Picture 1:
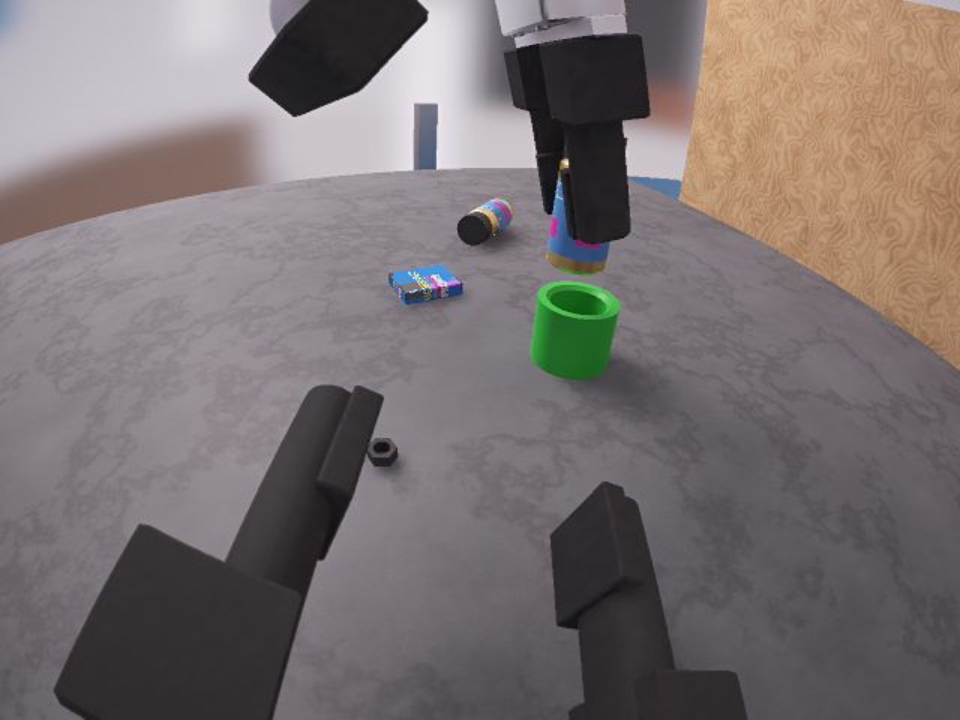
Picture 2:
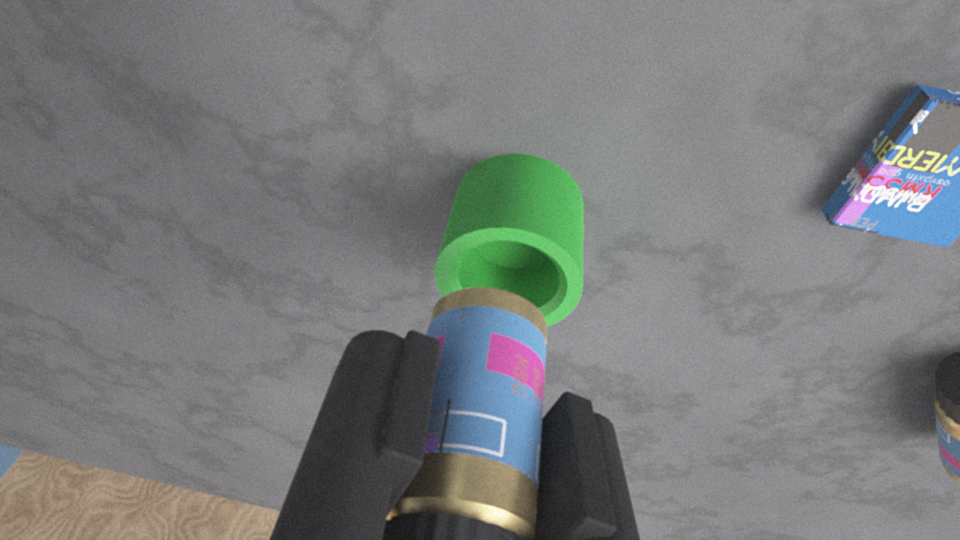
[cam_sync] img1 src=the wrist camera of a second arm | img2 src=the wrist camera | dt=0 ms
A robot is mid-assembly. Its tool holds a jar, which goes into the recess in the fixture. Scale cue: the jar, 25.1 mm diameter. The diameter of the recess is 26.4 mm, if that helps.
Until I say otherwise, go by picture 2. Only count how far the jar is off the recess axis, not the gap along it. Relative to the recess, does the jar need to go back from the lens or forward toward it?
Back from the lens, 8.7 mm.

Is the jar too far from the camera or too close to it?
Too close to the camera, by 8.7 mm.

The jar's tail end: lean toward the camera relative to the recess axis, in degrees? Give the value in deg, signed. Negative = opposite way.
-3

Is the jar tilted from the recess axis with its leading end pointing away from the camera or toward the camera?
Toward

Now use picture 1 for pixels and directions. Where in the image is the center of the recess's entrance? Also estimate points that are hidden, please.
(579, 299)

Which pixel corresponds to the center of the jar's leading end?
(574, 265)

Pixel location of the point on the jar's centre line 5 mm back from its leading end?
(576, 254)

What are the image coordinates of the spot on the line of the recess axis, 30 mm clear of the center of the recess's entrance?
(589, 236)

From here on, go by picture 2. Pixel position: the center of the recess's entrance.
(507, 284)

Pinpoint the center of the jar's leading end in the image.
(489, 317)

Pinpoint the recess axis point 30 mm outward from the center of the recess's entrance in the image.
(492, 385)

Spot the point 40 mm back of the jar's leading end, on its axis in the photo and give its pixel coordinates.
(461, 508)

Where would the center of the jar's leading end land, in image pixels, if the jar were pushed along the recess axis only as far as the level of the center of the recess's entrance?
(499, 258)

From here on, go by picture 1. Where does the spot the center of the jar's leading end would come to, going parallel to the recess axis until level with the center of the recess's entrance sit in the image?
(568, 305)
